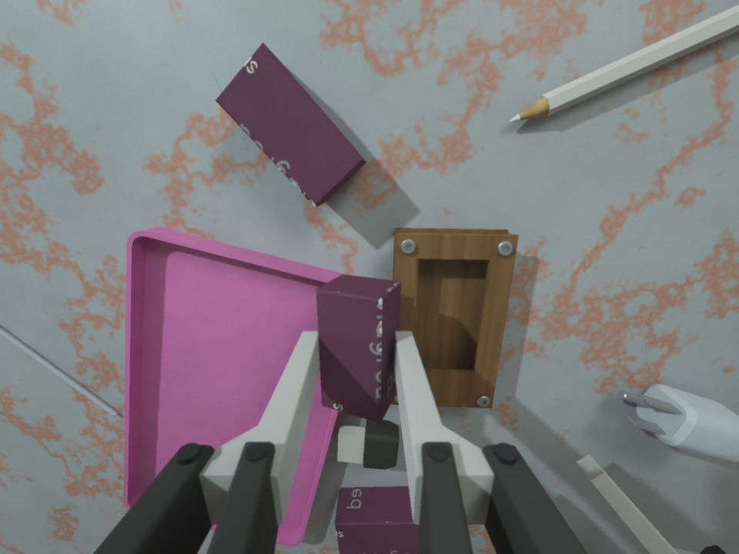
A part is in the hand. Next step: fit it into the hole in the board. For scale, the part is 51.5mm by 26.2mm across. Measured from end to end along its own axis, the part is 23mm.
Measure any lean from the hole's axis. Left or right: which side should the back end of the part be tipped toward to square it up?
Right

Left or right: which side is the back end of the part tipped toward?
Left

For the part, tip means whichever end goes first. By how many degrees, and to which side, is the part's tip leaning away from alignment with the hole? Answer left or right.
20 degrees, right

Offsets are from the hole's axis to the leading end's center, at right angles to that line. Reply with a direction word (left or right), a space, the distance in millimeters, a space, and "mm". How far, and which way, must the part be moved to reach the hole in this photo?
right 35 mm

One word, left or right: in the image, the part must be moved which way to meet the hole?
right

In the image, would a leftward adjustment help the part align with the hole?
No

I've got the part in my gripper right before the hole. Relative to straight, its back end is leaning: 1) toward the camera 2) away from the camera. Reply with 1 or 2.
1

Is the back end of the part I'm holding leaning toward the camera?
Yes.

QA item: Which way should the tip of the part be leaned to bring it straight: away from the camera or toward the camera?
The tip should be leaned 5° toward the camera.
